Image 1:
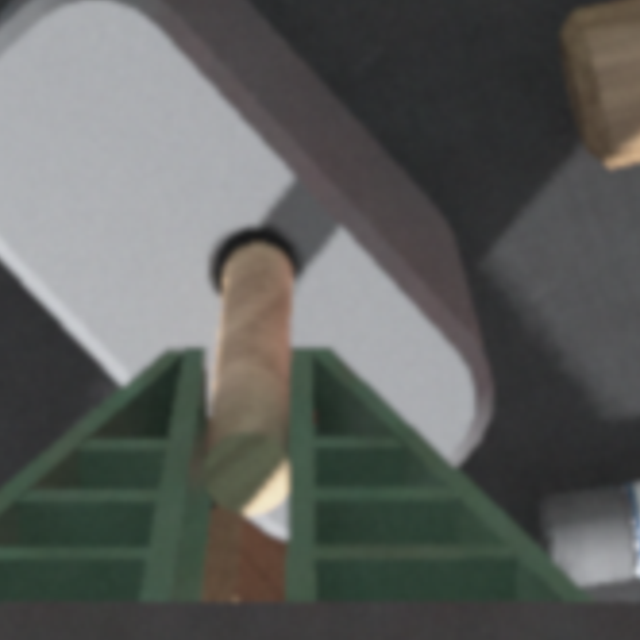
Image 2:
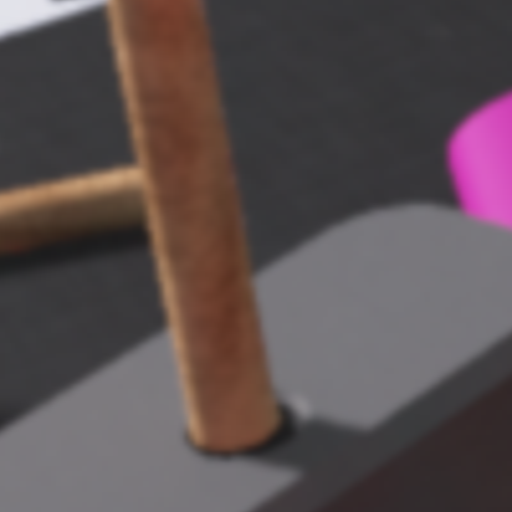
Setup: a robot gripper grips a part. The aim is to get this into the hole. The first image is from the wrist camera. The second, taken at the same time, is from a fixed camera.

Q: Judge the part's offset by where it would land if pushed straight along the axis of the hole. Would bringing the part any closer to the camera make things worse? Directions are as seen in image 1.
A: No
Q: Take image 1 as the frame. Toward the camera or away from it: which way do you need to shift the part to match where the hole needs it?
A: Toward
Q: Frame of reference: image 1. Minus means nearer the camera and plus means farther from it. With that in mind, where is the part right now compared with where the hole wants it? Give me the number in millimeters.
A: +0.8 mm
